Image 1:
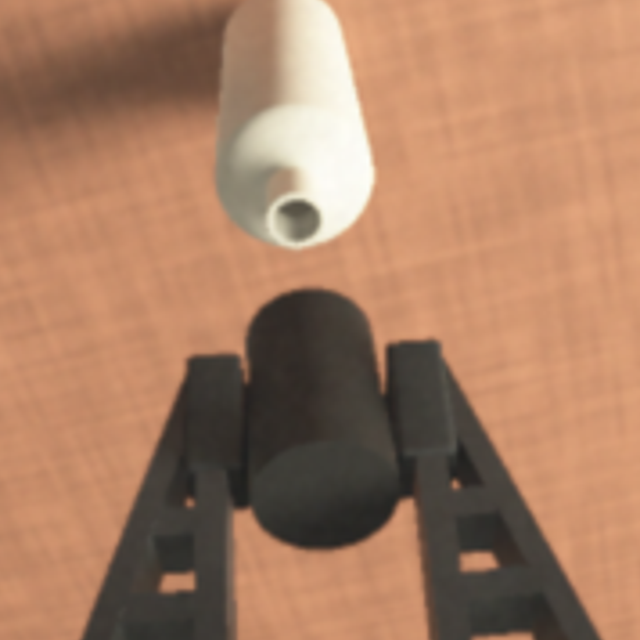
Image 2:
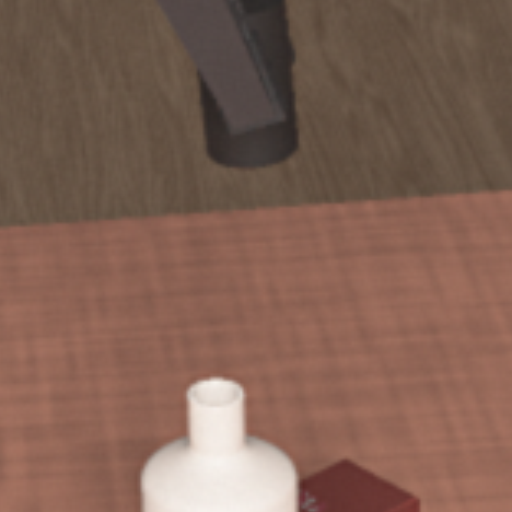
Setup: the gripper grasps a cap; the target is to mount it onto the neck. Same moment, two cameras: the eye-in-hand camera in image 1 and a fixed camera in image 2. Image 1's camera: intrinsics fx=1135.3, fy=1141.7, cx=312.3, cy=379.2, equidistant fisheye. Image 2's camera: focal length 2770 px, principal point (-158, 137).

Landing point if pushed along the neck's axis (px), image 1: (295, 176)
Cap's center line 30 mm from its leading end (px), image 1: (325, 497)
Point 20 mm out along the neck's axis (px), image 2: (212, 301)
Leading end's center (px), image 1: (309, 340)
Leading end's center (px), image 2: (252, 148)
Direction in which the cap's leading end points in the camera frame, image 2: [0.15, 0.90, 0.42]
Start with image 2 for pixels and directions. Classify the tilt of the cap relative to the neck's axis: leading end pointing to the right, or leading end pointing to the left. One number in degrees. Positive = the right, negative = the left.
4
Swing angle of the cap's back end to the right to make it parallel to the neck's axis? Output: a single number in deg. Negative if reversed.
4
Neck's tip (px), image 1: (296, 221)
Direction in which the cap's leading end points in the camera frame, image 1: [-0.06, -0.61, 0.79]
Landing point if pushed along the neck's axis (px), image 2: (259, 394)
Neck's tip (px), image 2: (215, 392)
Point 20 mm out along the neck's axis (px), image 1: (301, 276)
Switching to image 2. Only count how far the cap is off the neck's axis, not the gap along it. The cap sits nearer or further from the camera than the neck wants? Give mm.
Nearer, 1.1 mm.
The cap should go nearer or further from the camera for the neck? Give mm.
Further, 1.1 mm.
